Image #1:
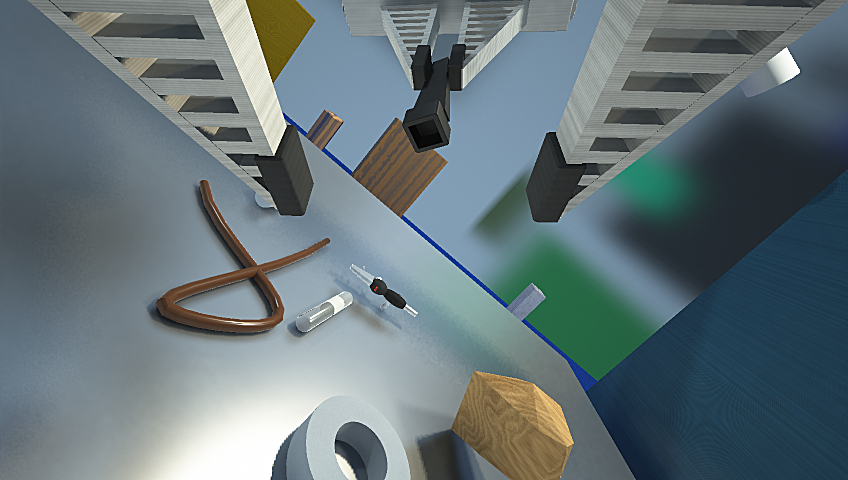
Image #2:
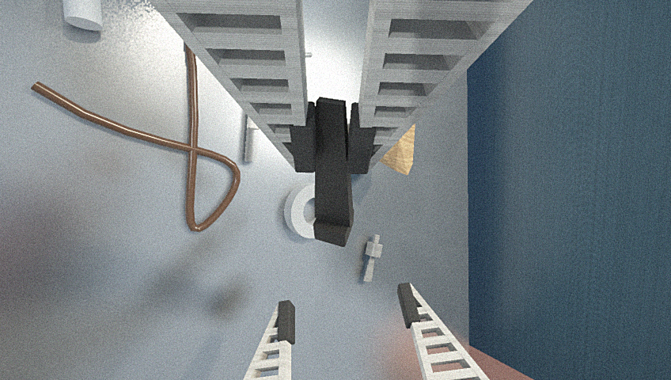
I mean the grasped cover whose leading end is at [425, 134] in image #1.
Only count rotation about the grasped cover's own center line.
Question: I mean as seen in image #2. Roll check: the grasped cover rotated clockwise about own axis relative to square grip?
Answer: yes
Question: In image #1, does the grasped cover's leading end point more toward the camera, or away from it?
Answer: toward
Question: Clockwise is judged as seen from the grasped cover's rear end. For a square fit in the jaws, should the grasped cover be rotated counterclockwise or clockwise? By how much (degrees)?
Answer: counterclockwise, 18°
